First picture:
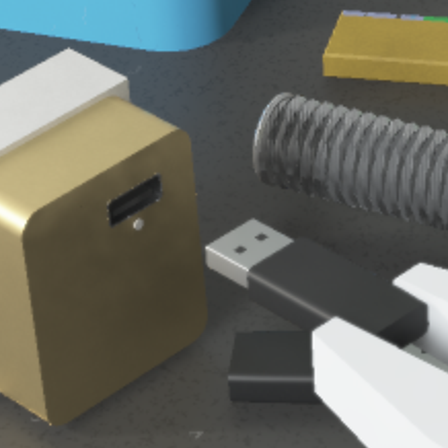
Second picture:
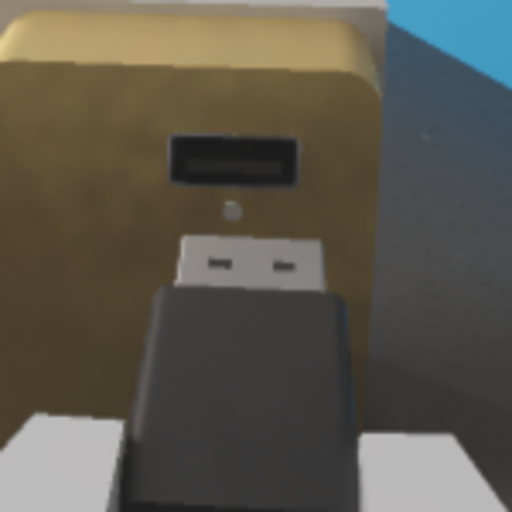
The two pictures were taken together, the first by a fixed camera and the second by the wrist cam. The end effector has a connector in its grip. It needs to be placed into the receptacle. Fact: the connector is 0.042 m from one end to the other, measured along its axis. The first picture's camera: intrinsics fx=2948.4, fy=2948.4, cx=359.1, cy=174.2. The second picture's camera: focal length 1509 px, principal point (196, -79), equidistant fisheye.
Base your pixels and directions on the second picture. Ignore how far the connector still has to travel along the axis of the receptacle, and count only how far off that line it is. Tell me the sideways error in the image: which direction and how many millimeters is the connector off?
Right, 2.3 mm
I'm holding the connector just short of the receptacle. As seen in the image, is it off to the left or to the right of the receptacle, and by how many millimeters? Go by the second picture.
To the right, 2.3 mm
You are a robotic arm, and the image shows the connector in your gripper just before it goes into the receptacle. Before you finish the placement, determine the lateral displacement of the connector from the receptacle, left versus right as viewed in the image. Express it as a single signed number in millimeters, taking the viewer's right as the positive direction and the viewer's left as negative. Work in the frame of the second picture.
+2.3 mm
